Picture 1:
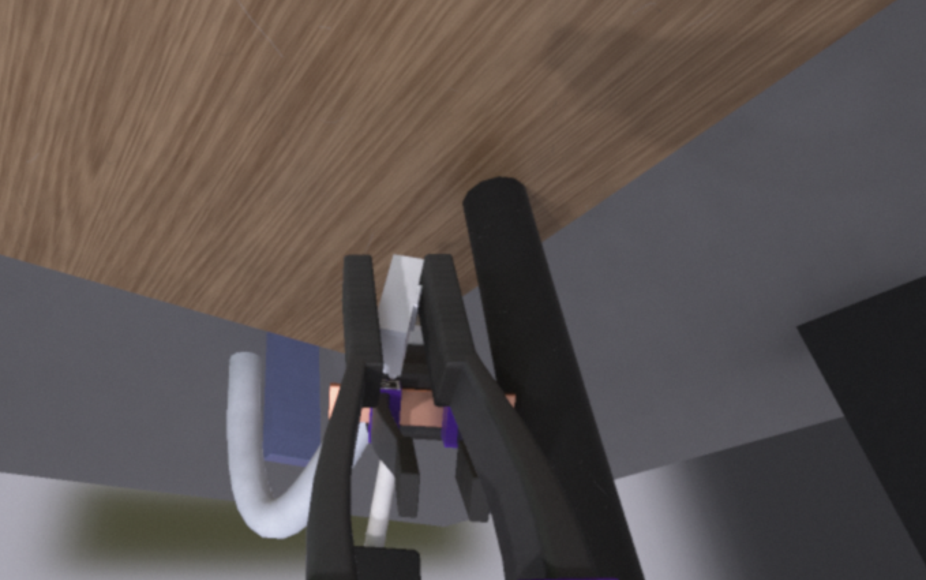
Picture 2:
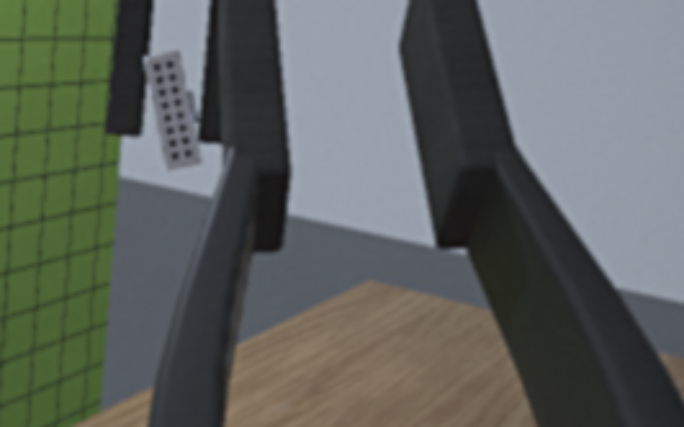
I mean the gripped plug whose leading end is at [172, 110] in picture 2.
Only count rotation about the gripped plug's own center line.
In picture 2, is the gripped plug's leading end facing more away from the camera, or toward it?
toward

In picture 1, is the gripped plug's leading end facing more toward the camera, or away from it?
away

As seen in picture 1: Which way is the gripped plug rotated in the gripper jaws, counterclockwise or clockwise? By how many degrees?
16.6 deg clockwise
